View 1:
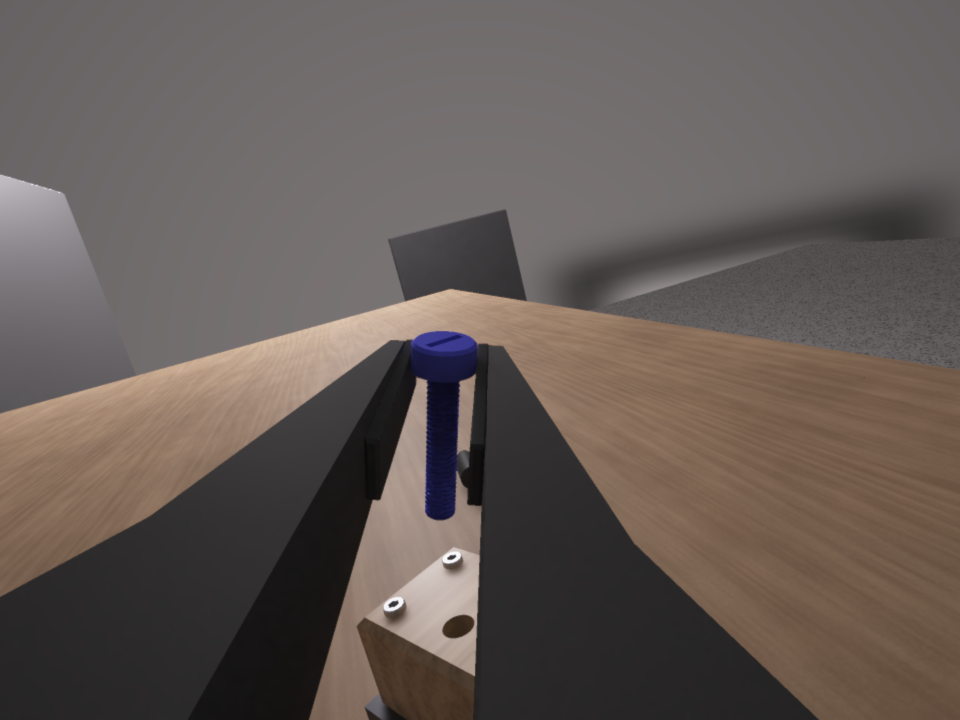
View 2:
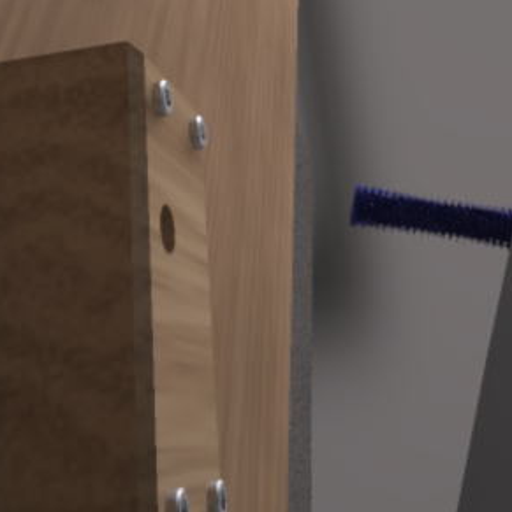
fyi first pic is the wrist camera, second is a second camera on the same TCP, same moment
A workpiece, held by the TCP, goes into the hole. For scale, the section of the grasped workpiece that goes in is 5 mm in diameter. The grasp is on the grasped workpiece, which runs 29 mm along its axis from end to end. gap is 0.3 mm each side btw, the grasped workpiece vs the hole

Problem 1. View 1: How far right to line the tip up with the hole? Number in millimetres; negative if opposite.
-2.4
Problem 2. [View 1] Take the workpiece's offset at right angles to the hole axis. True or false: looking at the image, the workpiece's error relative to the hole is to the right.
True
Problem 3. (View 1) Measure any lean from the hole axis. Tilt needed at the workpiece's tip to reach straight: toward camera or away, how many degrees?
Toward, 13°
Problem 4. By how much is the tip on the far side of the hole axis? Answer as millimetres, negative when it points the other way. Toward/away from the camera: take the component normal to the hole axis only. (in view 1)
1.0
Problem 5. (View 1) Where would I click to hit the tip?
[440, 511]
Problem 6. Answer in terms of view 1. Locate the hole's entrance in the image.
[458, 626]
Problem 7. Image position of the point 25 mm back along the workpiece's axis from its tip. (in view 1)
[443, 369]
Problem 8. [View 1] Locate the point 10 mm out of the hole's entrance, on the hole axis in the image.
[443, 574]
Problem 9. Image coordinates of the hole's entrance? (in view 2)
[167, 229]
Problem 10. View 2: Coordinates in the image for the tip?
[353, 204]
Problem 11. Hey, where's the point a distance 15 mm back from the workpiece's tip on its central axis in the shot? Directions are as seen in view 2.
[483, 224]
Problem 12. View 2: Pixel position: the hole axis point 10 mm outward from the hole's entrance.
[258, 212]
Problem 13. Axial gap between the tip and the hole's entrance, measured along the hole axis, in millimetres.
20.2 mm
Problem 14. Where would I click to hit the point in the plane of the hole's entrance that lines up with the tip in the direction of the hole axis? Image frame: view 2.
[174, 237]
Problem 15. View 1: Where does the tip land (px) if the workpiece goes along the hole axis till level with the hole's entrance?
[470, 617]
